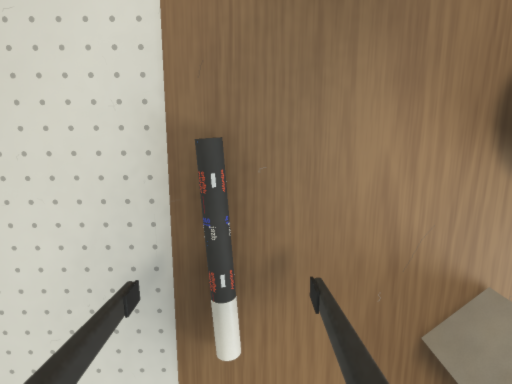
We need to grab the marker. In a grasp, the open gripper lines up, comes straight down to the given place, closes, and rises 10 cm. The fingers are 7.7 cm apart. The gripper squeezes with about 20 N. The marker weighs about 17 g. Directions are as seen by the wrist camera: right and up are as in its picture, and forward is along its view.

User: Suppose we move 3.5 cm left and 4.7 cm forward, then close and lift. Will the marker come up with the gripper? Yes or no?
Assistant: No
